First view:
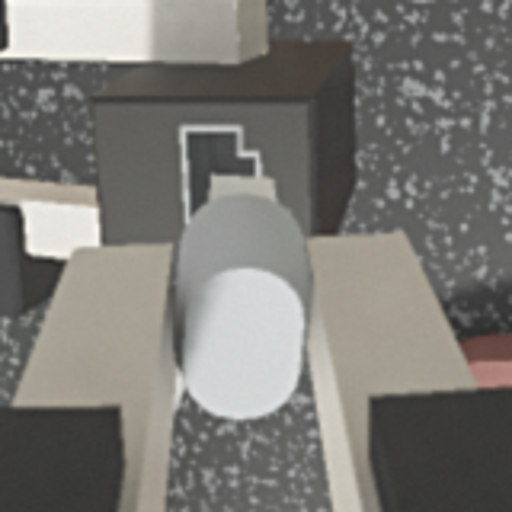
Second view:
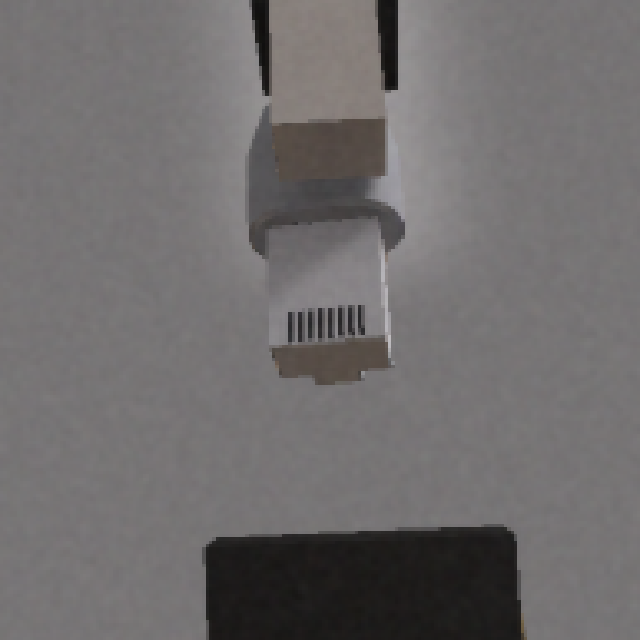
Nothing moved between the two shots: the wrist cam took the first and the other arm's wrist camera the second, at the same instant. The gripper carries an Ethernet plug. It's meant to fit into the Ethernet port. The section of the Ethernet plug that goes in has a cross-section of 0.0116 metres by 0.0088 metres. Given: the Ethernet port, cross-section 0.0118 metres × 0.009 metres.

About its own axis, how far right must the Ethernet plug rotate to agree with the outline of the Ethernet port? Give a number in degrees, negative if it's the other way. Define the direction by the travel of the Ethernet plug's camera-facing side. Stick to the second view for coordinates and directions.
6.1
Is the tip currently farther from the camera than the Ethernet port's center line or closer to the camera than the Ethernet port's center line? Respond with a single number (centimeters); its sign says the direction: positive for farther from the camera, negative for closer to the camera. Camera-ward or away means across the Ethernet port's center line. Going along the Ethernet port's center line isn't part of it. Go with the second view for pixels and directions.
0.76
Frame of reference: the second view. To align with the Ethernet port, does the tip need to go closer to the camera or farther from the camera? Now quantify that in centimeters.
0.76 cm closer
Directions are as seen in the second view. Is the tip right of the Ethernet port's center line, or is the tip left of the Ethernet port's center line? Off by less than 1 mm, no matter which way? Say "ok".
ok
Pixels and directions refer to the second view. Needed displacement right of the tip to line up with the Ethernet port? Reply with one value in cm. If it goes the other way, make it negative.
-0.01
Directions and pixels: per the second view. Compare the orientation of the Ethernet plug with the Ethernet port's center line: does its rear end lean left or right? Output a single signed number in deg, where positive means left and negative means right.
-0.4
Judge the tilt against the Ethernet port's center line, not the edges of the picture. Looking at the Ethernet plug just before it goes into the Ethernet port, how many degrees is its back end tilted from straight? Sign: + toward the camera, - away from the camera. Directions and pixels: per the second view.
-12.4°
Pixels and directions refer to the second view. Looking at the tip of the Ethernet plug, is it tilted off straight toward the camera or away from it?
Toward
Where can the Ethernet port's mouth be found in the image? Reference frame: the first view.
(213, 175)
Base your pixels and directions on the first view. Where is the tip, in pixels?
(238, 227)
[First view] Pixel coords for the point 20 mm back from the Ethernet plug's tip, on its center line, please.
(241, 293)
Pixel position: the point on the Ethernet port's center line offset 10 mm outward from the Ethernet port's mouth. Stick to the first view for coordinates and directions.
(194, 197)
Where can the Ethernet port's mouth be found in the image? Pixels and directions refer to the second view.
(339, 558)
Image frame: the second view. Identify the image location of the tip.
(331, 359)
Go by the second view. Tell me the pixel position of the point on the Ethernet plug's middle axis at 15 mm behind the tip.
(326, 237)
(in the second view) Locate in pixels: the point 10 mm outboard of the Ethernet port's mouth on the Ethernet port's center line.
(334, 450)
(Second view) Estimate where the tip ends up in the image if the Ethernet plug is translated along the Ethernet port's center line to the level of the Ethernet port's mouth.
(341, 568)
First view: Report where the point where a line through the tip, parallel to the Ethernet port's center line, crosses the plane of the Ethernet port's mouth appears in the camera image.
(272, 176)
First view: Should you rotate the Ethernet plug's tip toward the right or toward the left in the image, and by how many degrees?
Toward the right, 12.4°
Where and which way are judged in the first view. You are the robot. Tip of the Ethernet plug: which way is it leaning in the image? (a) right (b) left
b
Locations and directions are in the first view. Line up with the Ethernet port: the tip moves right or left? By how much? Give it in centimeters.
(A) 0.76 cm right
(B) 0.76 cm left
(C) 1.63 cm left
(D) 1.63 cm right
B
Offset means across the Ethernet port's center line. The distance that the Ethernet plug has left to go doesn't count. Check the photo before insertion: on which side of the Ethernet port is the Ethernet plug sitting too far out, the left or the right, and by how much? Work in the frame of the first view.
The right, 7.6 mm
